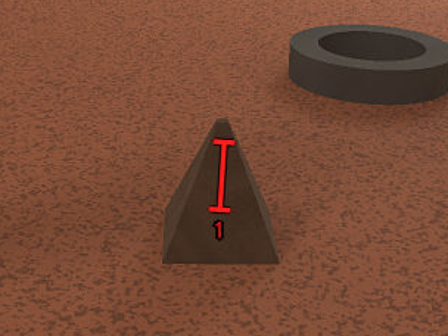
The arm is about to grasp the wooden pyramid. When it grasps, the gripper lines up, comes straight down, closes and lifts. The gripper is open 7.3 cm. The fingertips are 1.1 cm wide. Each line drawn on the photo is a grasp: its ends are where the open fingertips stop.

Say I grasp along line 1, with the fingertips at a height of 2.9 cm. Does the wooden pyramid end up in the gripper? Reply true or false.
true
